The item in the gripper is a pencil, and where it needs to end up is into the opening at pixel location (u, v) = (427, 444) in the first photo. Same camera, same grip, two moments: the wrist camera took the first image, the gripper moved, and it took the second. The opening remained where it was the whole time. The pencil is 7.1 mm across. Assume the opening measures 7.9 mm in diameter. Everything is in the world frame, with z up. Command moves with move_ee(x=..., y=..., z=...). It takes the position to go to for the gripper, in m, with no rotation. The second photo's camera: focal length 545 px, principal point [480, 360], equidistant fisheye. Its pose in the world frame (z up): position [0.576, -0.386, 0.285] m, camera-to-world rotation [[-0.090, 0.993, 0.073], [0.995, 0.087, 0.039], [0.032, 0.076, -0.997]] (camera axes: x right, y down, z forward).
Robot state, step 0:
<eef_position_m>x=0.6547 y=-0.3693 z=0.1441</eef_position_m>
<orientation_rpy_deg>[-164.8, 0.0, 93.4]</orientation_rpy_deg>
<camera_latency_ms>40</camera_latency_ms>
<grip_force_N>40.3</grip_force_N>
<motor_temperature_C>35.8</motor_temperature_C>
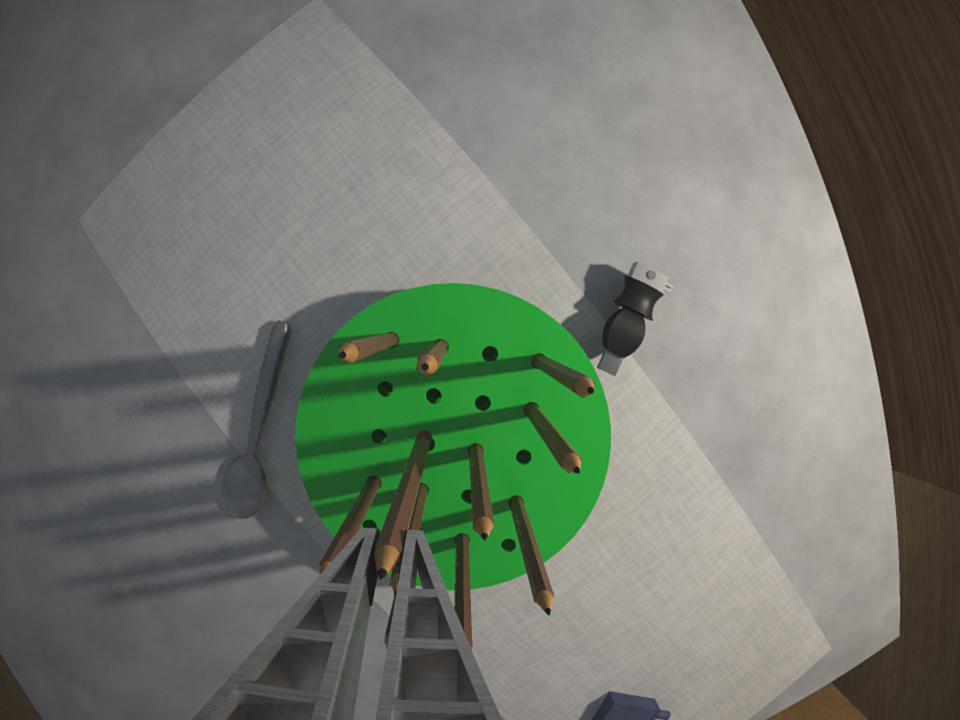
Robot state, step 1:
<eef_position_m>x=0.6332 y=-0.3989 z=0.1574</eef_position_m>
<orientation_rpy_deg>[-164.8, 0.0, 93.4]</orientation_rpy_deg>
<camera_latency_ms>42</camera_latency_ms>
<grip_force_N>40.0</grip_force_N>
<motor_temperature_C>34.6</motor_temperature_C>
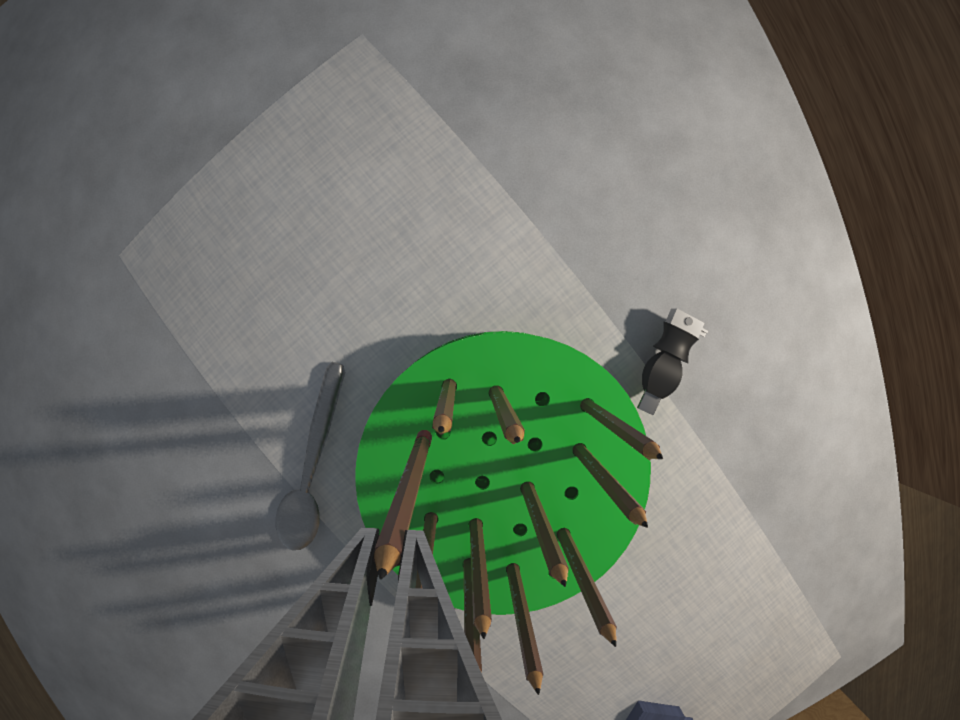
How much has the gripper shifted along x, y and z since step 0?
x=-0.0215 y=-0.0296 z=0.0133
